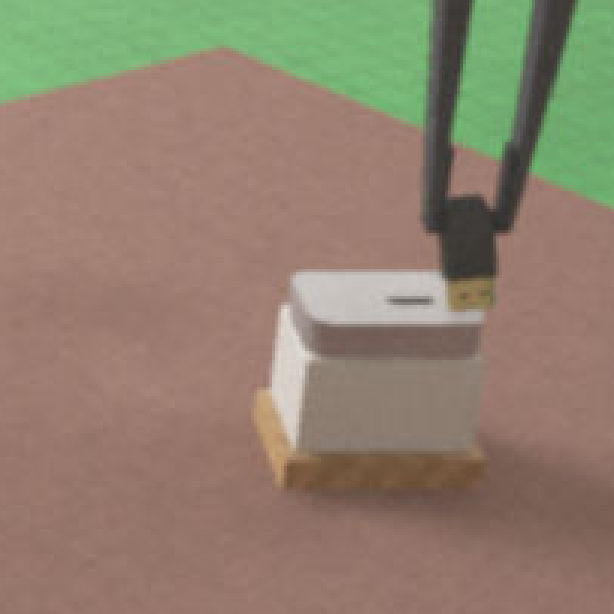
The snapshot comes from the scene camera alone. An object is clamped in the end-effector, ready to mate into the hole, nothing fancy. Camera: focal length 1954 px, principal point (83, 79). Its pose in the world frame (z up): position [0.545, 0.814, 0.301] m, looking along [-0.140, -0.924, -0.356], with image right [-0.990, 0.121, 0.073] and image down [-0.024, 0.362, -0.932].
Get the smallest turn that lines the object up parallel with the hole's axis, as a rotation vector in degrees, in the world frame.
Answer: [-18, -7, 0]
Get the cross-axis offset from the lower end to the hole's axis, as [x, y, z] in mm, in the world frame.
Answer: [15.6, -9.1, 0.0]
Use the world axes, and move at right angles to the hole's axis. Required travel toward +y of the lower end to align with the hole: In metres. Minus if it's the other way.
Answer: -0.0091
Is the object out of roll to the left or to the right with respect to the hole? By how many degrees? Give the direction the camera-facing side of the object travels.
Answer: Hard to tell from this view: probably between 12° left and 18° right. A closer look or another angle would help.
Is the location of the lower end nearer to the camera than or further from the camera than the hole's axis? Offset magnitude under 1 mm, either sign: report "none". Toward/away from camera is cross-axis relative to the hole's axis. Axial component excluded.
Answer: nearer
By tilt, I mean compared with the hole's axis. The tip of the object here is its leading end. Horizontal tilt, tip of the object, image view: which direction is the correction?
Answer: Left
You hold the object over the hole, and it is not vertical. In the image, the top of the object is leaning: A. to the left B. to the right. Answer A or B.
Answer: A
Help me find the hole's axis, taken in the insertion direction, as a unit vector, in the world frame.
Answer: [0.00, 0.00, -1.00]
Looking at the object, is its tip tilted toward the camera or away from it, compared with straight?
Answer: toward
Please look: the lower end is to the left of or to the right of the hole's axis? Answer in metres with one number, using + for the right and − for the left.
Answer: 0.0178
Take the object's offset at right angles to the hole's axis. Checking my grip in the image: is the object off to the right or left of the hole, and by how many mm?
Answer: Right, 17.8 mm
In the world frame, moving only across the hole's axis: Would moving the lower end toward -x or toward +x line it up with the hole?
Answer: +x
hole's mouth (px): (410, 301)
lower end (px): (471, 308)
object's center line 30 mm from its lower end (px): (464, 207)
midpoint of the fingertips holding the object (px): (466, 230)
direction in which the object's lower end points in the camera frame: [0.08, 0.99, 0.06]
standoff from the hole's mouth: 0.0027 m
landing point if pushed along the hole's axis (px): (470, 316)
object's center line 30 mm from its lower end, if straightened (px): (486, 216)
